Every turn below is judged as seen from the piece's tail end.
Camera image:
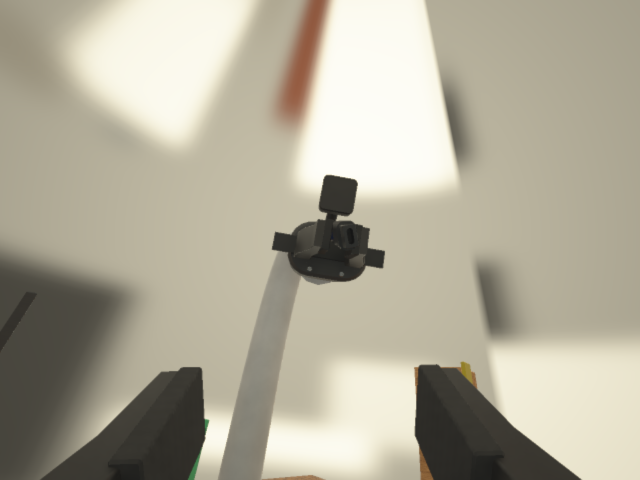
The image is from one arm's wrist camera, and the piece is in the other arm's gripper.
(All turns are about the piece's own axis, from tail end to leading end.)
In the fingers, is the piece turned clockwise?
yes

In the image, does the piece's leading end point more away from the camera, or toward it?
toward
